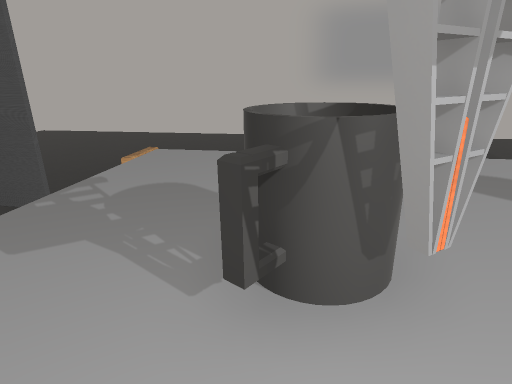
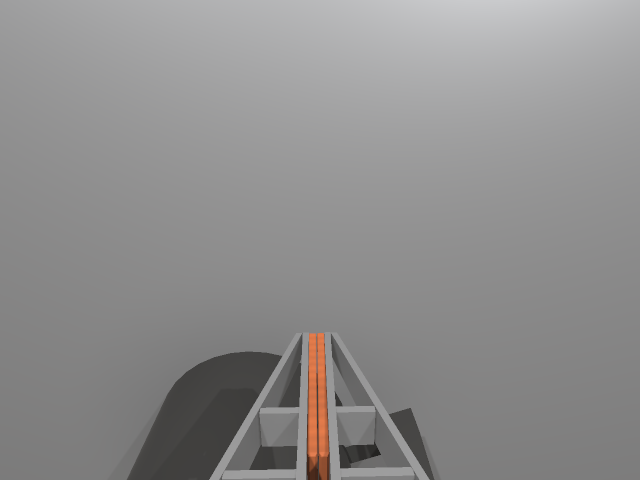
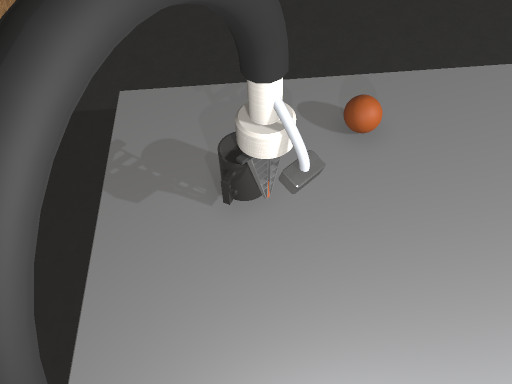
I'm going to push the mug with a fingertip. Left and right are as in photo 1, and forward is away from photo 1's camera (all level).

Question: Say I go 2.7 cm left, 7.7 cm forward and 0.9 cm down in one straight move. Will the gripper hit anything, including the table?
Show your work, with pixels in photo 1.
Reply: Path of the gripper's tip: (429, 246) to (299, 191)
Height above the table: 5.3 cm to 4.4 cm
After 3.6 cm, a finger hits the mug at (380, 116).
Answer: Yes
